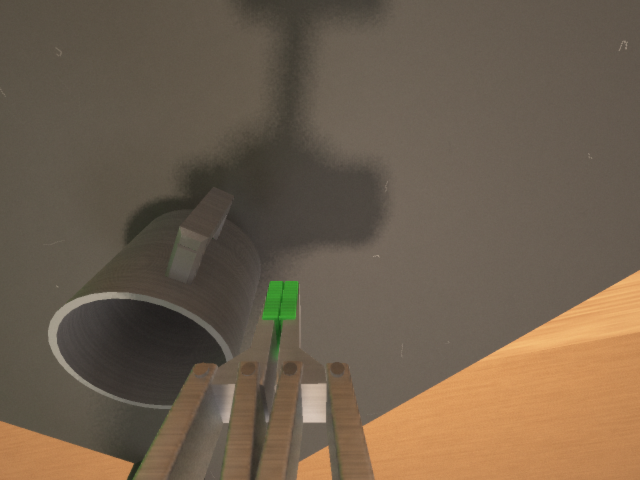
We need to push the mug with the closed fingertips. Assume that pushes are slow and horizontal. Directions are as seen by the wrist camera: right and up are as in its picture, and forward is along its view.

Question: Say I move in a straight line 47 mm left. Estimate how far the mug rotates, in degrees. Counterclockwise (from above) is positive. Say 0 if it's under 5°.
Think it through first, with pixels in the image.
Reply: The push goes from [285, 301] to [187, 301].
In the image, it goes mostly left.
The center of mass is at [185, 287]. Projected to the push's height, it's at [161, 328].
The push's line passes above the center of mass.
Pushing left, above the center of mass, turns it counterclockwise.
Answer: 8
